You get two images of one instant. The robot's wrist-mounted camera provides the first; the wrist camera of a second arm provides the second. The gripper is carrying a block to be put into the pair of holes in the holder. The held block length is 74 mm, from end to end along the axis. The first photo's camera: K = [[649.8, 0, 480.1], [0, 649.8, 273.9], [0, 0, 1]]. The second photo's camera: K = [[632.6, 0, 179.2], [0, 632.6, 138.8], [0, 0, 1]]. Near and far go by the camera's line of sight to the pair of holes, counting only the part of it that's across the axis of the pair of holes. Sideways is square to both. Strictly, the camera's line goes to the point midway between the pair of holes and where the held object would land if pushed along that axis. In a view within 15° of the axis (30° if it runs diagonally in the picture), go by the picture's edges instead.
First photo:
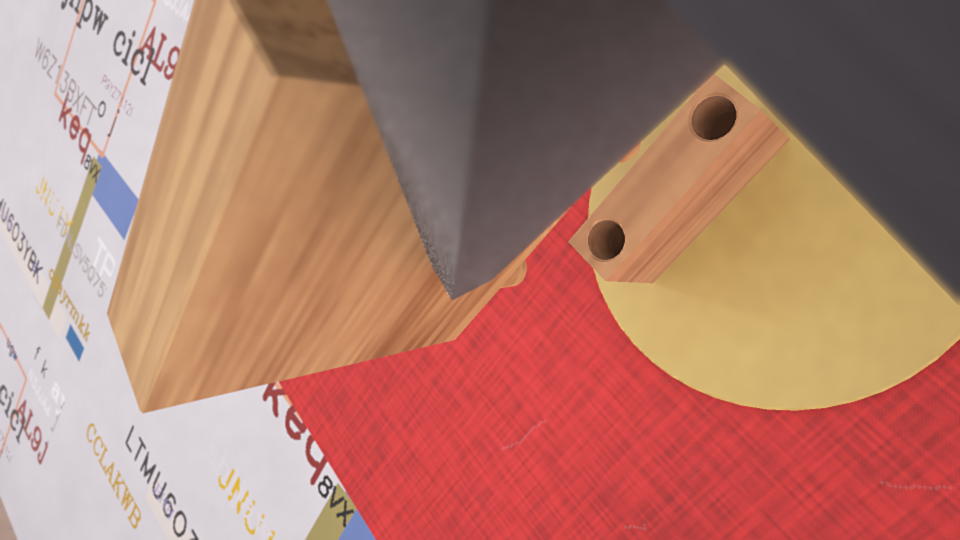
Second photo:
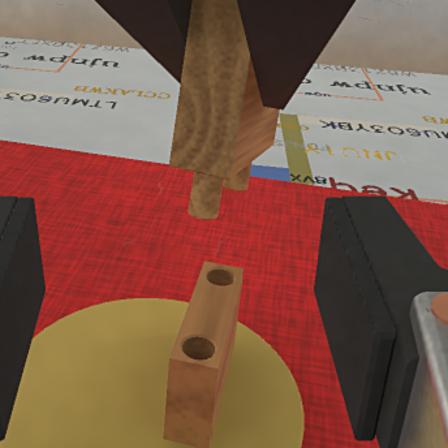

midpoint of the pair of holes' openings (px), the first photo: (656, 181)
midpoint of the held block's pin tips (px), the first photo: (563, 207)
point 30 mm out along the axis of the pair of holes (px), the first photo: (600, 158)
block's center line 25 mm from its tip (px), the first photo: (471, 212)
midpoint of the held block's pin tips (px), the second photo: (220, 200)
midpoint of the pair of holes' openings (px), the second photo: (210, 308)
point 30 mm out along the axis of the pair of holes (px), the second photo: (218, 227)
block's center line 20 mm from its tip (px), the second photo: (230, 138)
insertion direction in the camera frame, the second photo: [-0.06, 0.92, 0.40]
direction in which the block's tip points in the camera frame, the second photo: [-0.14, 0.97, 0.20]
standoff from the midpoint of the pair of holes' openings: 0.0329 m
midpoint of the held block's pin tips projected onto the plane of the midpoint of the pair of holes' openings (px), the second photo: (211, 287)
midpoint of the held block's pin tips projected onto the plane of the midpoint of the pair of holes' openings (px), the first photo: (629, 223)

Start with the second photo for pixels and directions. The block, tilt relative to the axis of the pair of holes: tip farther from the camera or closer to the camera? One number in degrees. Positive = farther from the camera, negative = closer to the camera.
-12

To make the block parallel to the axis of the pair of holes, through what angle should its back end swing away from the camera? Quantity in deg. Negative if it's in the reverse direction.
-12

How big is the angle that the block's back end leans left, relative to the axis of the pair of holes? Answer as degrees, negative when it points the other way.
-3

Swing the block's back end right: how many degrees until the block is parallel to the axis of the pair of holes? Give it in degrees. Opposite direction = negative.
-3

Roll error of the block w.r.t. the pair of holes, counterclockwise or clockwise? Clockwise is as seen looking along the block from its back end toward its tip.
clockwise

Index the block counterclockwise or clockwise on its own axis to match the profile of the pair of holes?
counterclockwise

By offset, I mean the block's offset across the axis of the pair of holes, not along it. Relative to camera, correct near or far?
Near
